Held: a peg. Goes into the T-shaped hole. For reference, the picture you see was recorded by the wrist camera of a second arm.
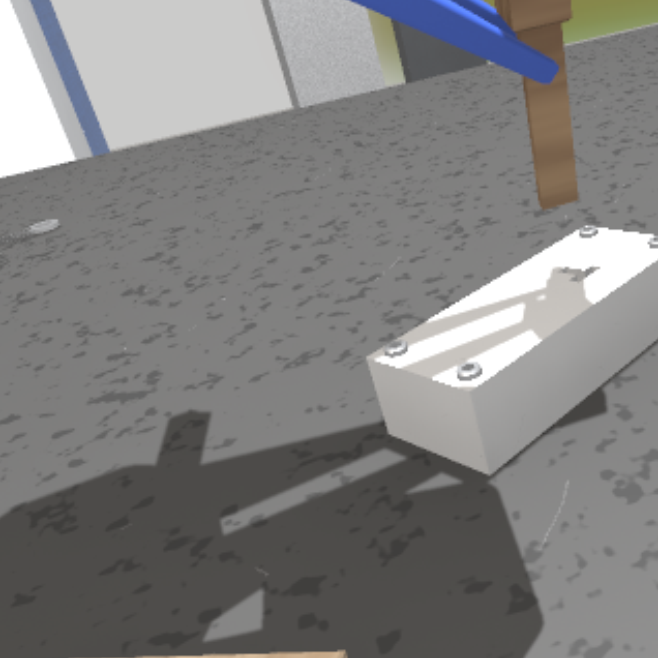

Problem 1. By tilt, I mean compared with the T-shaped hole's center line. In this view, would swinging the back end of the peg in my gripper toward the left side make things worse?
No
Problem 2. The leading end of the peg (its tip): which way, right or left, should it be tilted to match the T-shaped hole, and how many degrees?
Right, 3°
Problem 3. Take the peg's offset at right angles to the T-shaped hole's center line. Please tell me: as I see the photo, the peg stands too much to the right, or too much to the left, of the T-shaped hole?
Too much to the left
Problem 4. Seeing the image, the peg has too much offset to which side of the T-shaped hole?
The left
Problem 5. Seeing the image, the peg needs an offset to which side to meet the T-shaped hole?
The right
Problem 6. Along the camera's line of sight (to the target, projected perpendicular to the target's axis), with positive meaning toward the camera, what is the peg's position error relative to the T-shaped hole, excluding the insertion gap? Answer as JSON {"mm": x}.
{"mm": -5}
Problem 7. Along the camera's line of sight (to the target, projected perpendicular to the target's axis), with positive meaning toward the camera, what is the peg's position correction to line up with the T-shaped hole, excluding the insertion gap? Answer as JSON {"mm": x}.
{"mm": 5}
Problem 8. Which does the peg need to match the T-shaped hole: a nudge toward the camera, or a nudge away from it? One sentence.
It needs a nudge toward the camera.
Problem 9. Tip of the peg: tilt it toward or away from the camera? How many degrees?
Toward, 15°
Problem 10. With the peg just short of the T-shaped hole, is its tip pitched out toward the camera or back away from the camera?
Back away from the camera
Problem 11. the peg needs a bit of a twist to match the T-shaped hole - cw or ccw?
ccw
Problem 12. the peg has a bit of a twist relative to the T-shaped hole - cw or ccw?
cw
